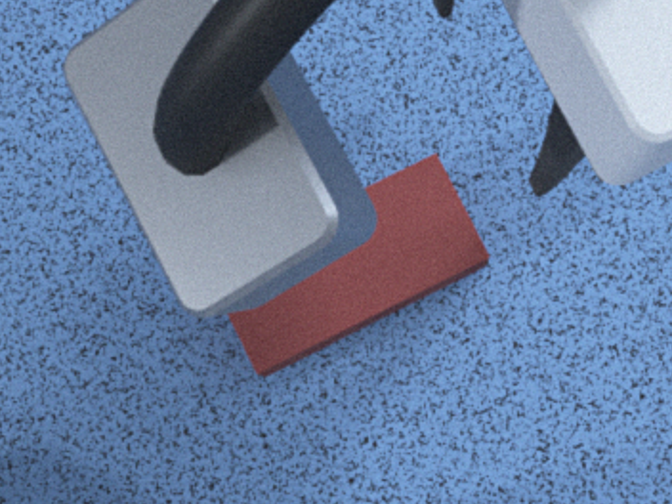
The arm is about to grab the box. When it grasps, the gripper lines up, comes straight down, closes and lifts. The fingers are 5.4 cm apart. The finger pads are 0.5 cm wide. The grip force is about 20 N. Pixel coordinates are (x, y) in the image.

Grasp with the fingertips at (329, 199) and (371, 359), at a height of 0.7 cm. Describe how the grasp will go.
It's held firmly, and lifts cleanly.
